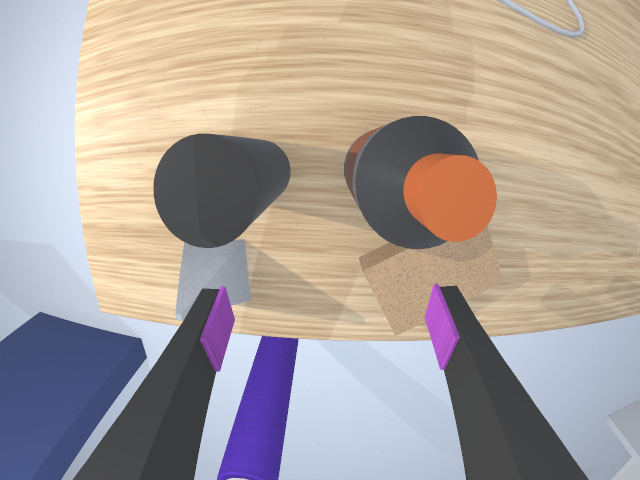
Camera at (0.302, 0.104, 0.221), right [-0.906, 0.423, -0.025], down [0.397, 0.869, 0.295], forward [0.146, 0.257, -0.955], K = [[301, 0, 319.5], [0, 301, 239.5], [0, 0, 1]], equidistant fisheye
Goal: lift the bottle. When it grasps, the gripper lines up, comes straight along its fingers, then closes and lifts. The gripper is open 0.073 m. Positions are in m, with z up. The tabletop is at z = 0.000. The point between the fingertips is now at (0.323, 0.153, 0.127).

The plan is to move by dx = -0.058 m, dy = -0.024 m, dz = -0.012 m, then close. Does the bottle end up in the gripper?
Yes.

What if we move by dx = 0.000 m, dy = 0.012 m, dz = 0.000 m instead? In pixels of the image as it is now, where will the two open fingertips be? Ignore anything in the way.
(246, 328) and (436, 324)

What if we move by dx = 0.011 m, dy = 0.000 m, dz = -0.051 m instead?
(241, 264) and (379, 263)

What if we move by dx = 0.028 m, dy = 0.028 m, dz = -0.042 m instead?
(238, 323) and (371, 324)

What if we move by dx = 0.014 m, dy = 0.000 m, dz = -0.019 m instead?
(217, 292) and (384, 292)
